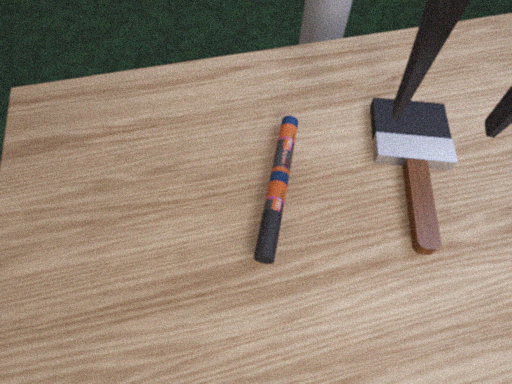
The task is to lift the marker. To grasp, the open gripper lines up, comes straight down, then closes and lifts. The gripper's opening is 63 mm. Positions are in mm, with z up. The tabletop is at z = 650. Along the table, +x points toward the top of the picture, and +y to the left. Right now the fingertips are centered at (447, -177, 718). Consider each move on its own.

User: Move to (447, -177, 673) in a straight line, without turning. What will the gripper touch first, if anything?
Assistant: Nothing

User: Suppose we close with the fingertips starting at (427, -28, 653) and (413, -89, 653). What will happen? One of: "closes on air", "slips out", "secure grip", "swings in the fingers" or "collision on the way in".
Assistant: secure grip

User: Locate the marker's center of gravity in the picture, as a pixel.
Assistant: (278, 183)

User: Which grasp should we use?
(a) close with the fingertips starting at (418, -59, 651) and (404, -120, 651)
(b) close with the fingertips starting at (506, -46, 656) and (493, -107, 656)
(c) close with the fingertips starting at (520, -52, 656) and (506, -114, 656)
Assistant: (b)

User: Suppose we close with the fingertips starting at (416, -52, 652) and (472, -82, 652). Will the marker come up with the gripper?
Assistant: No.

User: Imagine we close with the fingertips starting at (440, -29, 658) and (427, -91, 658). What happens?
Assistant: It's held firmly, and lifts cleanly.

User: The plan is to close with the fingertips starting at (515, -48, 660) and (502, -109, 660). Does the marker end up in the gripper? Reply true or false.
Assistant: false
